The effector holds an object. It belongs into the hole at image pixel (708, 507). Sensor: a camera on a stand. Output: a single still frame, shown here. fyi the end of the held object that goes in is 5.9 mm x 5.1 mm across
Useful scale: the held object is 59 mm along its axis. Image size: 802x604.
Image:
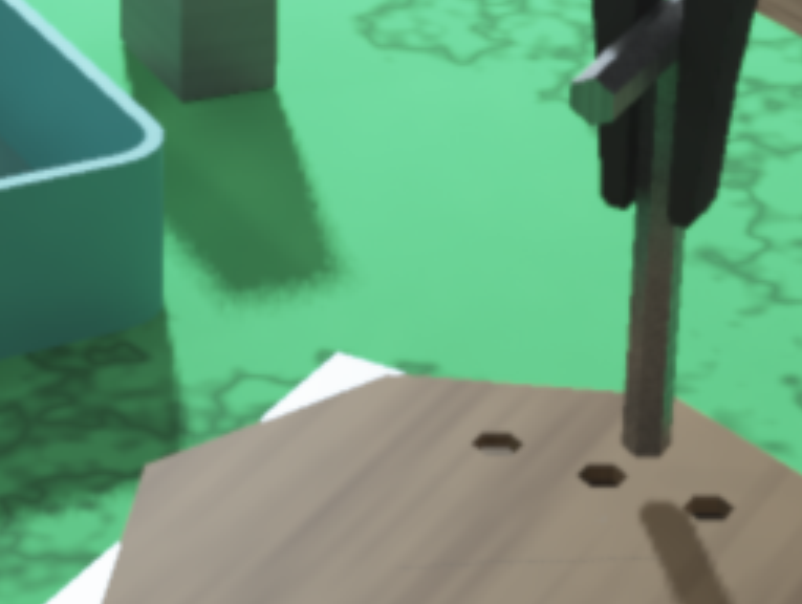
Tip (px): (645, 447)
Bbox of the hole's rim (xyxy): [683, 495, 733, 520]
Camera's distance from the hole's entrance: 38.8 cm
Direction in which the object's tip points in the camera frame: [-0.09, 0.83, 0.55]
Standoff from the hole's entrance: 3.9 mm
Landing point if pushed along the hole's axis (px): (643, 474)
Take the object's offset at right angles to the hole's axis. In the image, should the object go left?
No
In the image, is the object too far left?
Yes
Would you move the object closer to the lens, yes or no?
Yes
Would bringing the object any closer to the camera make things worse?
No
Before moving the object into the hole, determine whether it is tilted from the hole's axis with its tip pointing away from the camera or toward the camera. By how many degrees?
Away, 3 deg
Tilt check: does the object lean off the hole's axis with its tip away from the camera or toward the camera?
Away
